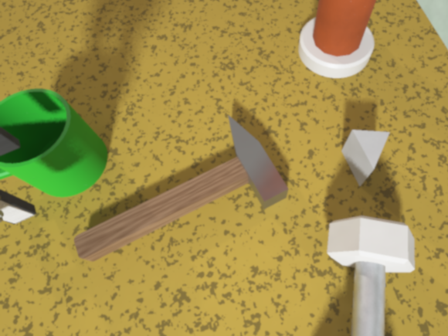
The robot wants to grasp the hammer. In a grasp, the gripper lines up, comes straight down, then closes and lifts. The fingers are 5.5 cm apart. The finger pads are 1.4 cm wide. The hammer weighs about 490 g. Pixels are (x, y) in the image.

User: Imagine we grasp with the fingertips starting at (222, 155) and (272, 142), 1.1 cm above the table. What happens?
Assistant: It's held firmly, and lifts cleanly.
